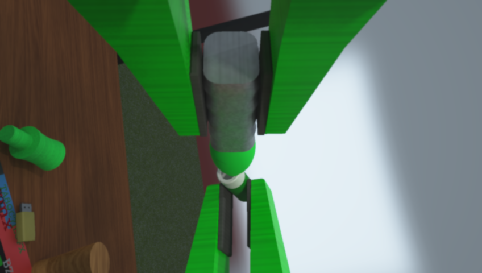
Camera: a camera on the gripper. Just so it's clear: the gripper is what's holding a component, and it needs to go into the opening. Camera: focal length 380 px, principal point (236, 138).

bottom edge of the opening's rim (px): (227, 179)
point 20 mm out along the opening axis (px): (208, 149)
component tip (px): (233, 168)
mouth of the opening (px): (228, 171)
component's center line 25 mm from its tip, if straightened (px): (208, 139)
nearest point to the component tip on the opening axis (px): (224, 167)

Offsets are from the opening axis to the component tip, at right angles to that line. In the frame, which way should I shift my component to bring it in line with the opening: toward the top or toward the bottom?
top
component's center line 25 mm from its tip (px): (232, 137)
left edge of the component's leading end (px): (224, 168)
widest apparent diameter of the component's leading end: 17 px
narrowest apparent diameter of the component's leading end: 16 px

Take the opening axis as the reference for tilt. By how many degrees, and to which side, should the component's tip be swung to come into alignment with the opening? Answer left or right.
18 degrees, right
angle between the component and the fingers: 0°
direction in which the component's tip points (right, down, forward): [0.00, 0.47, 0.89]
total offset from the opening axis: 3.5 mm
